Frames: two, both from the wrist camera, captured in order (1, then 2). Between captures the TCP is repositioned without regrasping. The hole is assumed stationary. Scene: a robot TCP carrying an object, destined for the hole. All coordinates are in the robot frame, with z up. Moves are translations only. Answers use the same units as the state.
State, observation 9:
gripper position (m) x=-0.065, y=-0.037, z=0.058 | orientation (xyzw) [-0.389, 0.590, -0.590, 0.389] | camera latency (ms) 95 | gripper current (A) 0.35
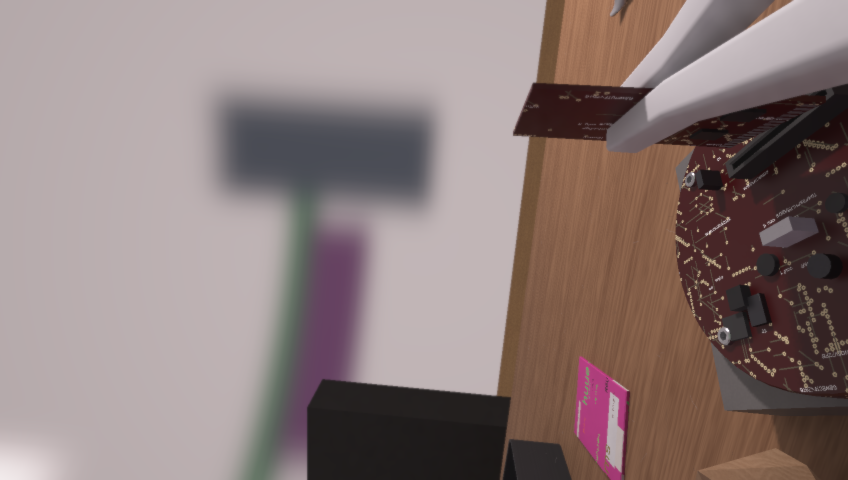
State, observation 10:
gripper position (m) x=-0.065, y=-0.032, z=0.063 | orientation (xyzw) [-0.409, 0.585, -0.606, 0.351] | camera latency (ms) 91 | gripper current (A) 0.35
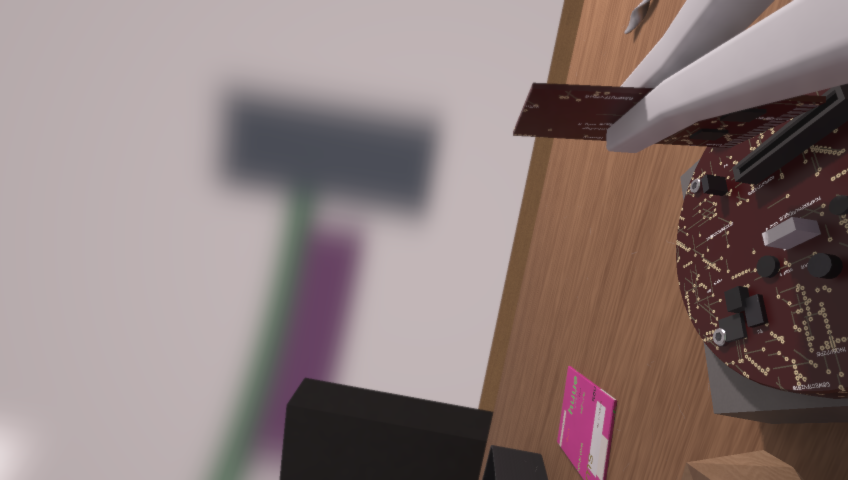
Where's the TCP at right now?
x=-0.065, y=-0.032, z=0.063
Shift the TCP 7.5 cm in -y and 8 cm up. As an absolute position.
x=-0.065, y=-0.107, z=0.143
